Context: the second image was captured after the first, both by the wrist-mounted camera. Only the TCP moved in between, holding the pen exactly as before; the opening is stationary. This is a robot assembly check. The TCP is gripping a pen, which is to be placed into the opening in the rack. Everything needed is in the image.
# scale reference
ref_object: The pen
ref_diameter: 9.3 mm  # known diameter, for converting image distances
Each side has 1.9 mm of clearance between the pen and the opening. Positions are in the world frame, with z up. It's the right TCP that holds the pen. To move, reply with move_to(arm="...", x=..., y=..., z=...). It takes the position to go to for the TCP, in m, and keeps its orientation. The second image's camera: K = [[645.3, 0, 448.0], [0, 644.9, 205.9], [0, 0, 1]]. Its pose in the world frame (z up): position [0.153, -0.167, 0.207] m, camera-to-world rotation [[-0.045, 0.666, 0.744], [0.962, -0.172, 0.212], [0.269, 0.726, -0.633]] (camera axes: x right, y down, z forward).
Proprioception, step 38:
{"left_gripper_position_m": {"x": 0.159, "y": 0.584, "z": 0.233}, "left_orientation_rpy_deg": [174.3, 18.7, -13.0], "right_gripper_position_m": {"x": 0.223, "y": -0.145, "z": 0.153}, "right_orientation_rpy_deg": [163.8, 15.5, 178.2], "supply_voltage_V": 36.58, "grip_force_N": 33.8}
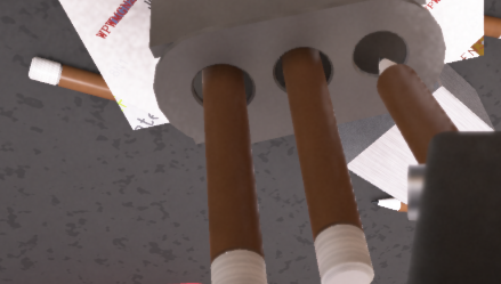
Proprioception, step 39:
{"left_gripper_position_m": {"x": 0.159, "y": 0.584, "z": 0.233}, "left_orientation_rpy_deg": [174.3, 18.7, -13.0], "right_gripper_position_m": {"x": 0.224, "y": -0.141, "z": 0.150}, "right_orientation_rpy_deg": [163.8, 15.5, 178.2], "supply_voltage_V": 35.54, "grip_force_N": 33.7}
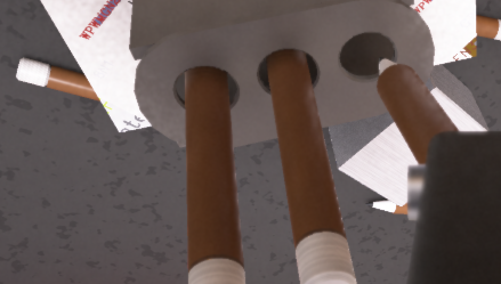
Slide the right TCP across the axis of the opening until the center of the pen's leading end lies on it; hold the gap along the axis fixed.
move_to(arm="right", x=0.224, y=-0.144, z=0.150)

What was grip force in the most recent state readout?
33.7 N

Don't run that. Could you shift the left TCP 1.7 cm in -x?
move_to(arm="left", x=0.142, y=0.584, z=0.233)
